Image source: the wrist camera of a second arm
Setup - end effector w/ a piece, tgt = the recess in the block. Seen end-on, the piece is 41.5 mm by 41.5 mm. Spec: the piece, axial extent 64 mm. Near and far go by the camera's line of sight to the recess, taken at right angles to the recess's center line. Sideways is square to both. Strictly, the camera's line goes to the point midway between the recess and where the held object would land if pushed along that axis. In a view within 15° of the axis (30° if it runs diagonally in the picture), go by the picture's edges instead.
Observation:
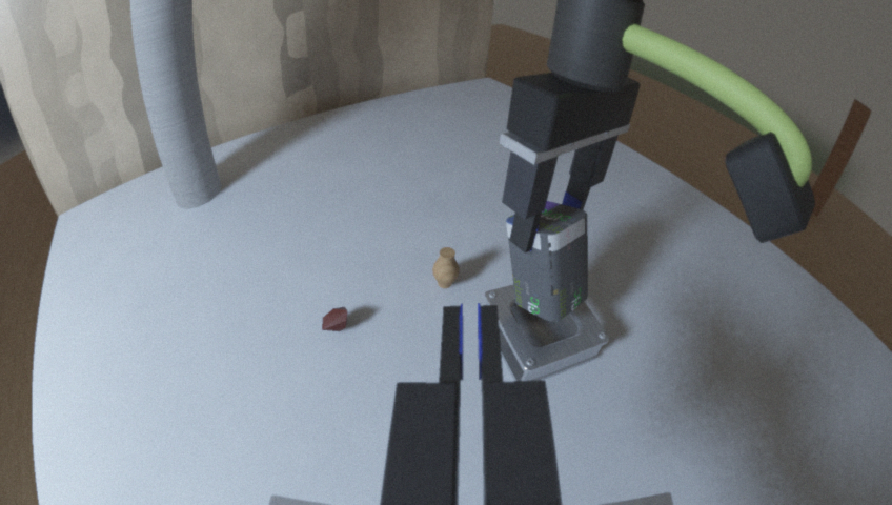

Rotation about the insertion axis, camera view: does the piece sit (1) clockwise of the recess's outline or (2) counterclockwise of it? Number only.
2
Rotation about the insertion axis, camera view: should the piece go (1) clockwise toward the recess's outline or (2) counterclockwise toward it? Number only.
1
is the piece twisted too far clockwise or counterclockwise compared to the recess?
counterclockwise
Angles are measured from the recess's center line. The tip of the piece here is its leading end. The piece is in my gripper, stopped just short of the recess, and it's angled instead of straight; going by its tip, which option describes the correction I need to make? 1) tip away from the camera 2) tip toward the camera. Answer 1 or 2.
1
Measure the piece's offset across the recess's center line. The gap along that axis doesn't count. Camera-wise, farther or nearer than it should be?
Farther
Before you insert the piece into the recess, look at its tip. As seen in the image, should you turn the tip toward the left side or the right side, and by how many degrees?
The left side, 19.3 degrees
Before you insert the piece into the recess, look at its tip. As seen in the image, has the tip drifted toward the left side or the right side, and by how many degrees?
The right side, 19.3 degrees
